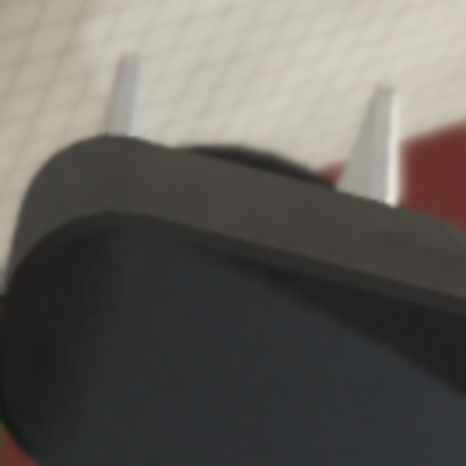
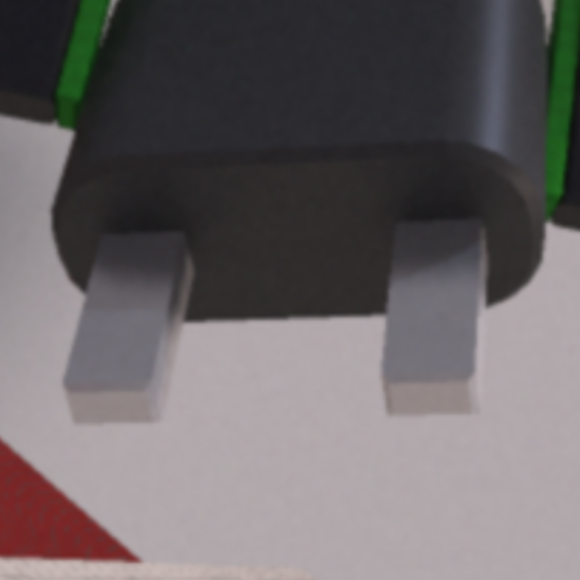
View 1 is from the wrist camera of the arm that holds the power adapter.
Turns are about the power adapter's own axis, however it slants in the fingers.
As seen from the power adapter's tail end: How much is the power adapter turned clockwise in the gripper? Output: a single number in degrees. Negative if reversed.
17

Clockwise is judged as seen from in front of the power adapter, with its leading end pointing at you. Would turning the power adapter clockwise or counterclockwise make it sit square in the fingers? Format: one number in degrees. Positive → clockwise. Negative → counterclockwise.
17

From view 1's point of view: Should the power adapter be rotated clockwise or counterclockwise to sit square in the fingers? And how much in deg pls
counterclockwise, 17°

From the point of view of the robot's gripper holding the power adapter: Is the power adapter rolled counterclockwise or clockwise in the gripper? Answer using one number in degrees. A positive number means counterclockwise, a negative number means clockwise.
-17
